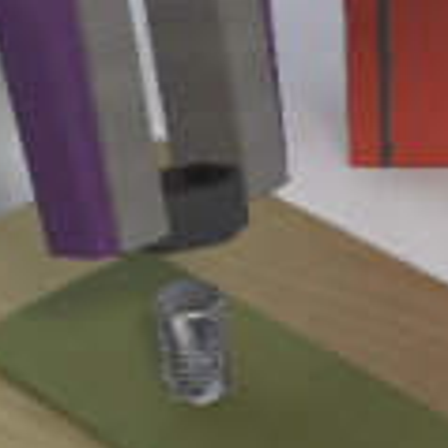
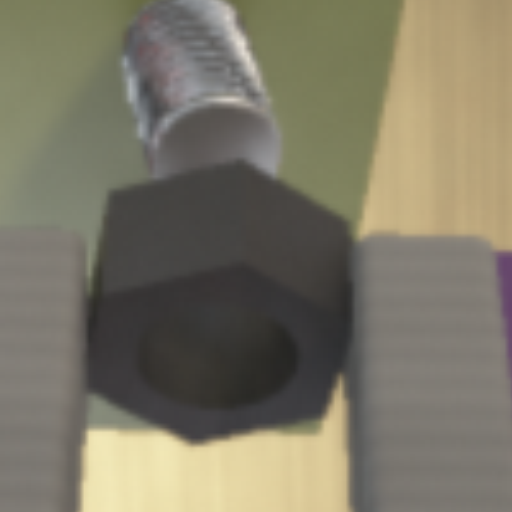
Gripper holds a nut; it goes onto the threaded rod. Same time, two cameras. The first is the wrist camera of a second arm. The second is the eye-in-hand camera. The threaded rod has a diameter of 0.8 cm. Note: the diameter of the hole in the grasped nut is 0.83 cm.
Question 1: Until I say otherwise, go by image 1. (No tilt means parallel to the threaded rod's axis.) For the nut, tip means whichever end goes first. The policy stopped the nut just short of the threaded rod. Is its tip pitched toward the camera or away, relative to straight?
Its tip is pitched toward the camera.
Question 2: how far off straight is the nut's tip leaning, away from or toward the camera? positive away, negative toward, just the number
-17°
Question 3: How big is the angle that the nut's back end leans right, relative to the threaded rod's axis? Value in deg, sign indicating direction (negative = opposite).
-5
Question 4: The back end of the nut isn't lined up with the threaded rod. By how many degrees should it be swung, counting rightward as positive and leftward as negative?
+5°
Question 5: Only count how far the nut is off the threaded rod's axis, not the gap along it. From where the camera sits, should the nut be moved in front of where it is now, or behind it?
in front
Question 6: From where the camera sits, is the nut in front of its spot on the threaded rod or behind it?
behind
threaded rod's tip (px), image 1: (190, 296)
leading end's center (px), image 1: (187, 236)
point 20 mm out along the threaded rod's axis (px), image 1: (176, 146)
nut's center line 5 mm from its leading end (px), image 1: (180, 194)
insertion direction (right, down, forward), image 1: [0.02, 0.80, 0.60]
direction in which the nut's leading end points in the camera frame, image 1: [0.13, 0.93, 0.34]
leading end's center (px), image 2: (218, 248)
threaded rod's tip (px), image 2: (216, 158)
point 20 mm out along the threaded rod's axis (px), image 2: (282, 394)
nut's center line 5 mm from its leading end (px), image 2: (217, 327)
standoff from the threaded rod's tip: 7 mm
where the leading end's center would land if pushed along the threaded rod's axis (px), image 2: (197, 169)
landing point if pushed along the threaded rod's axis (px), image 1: (192, 291)
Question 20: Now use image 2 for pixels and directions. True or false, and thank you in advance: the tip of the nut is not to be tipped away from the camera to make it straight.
False
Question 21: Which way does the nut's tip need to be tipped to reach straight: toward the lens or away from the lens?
Away from the lens, by 13°.
